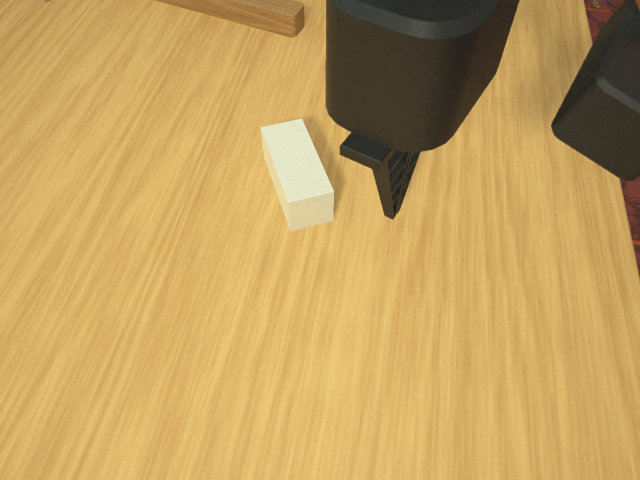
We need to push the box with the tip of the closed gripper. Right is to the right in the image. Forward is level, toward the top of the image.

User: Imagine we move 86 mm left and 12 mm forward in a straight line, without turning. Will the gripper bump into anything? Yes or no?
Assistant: Yes
